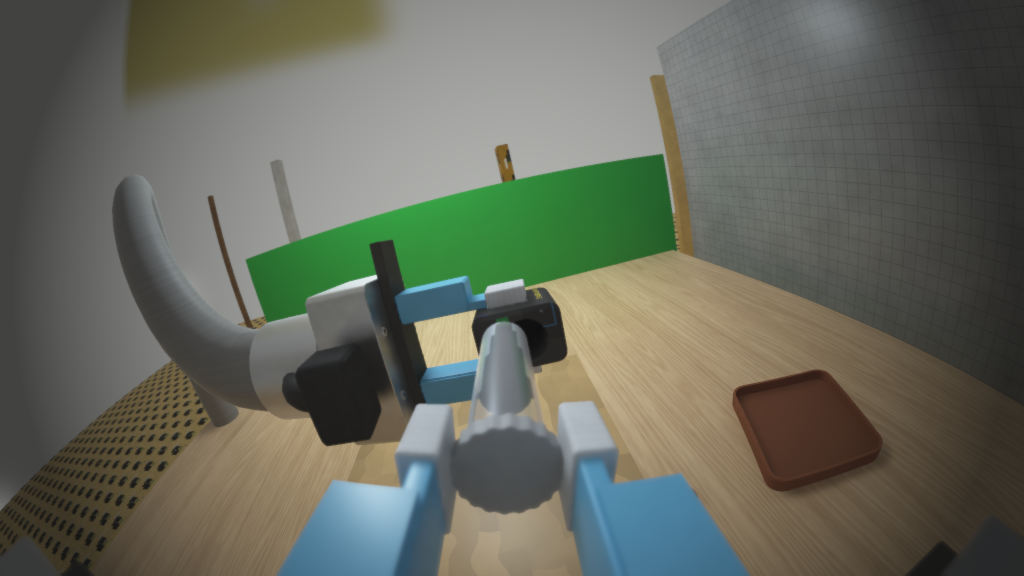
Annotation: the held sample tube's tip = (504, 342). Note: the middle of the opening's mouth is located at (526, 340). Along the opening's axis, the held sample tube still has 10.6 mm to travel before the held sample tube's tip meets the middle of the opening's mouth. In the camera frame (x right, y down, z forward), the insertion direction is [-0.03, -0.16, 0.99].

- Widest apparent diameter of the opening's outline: 44 px
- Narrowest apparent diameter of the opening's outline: 41 px
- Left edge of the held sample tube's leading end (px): (484, 345)
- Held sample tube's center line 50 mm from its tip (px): (505, 394)
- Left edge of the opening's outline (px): (504, 343)
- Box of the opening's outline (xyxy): [504, 319, 548, 361]
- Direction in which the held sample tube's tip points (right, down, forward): [-0.03, -0.17, 0.99]
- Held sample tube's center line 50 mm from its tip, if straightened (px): (505, 394)
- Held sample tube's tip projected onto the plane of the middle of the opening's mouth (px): (504, 335)
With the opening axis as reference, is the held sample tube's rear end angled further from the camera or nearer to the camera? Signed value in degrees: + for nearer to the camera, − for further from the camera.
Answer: 0
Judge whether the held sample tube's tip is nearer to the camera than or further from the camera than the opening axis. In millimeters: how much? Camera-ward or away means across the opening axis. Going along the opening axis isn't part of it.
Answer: Nearer, 3.7 mm
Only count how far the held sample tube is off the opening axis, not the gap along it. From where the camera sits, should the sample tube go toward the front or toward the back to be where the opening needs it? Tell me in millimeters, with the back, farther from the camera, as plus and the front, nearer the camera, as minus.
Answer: +3.7 mm
